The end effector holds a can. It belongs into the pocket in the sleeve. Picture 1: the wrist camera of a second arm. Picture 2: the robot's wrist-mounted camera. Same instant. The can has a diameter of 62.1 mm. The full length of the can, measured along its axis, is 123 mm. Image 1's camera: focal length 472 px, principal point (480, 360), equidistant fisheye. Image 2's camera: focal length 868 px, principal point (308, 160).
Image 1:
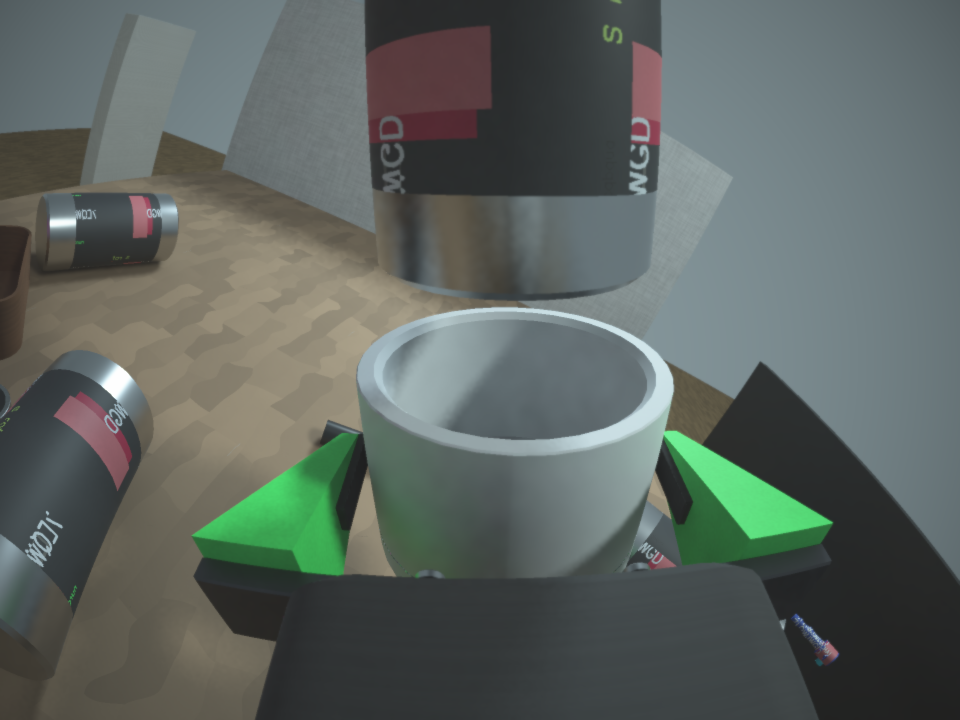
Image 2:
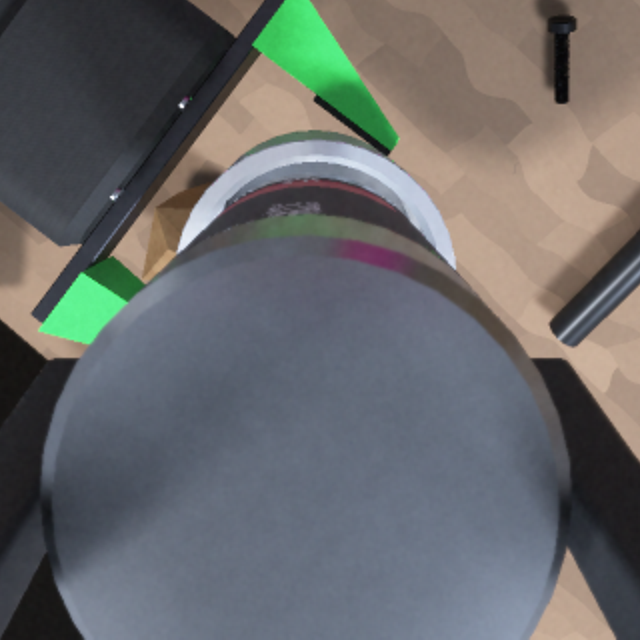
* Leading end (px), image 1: (514, 258)
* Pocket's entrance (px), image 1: (515, 358)
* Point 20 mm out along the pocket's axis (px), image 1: (518, 283)
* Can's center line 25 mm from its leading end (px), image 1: (514, 149)
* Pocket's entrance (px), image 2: (315, 280)
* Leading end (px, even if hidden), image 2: (312, 293)
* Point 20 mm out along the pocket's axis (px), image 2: (316, 296)
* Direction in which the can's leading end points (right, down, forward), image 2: [0.01, -0.05, 1.00]
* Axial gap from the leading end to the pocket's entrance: 27 mm
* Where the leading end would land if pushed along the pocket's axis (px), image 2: (311, 271)
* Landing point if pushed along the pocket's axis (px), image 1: (511, 362)
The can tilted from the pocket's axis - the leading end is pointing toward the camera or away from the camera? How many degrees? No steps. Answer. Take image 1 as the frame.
Away, 2°
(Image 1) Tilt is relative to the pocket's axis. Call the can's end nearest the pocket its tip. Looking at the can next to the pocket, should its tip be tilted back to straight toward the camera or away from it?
Its tip should be tilted back toward the camera.
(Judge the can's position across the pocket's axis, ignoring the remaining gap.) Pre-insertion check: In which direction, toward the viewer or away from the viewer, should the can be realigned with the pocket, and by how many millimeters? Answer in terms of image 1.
Away from the viewer, 2 mm
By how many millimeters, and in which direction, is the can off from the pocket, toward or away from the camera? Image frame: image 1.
2 mm toward the camera
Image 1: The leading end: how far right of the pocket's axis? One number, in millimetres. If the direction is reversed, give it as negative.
-1
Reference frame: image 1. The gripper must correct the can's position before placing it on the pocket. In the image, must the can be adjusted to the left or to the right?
To the right
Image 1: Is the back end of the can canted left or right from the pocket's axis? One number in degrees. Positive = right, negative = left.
-1
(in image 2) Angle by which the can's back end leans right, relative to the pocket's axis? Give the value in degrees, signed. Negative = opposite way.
-1
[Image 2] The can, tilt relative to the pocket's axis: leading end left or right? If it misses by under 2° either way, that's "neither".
neither
